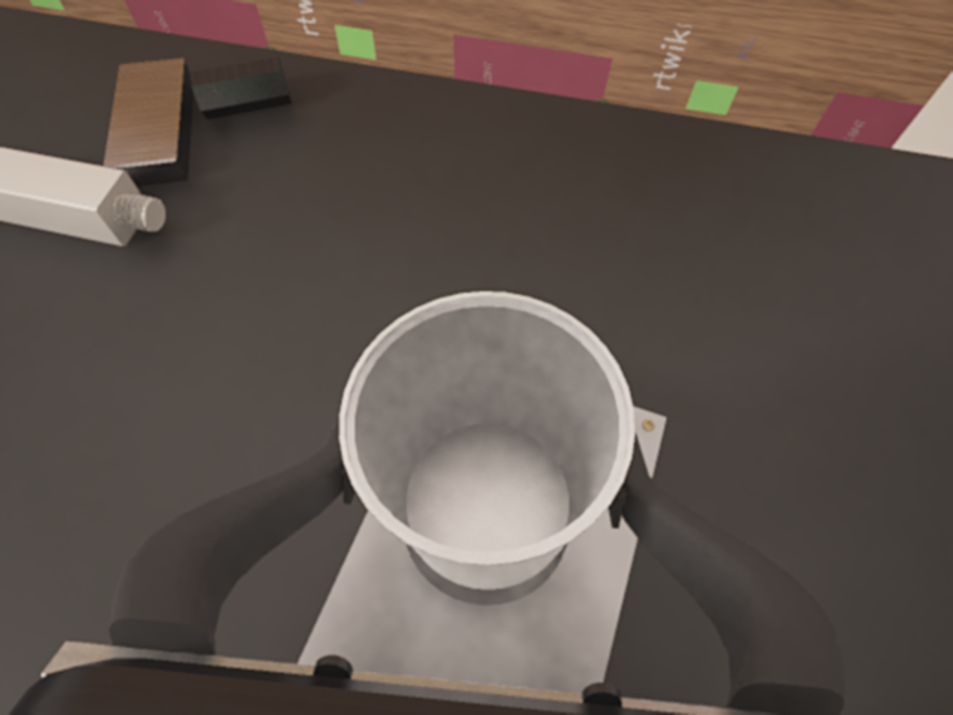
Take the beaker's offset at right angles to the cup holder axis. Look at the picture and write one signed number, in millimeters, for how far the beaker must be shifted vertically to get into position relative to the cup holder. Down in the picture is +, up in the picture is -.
-1 mm
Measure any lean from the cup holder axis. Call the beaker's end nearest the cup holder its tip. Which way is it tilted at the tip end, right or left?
right
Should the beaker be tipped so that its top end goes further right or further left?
right
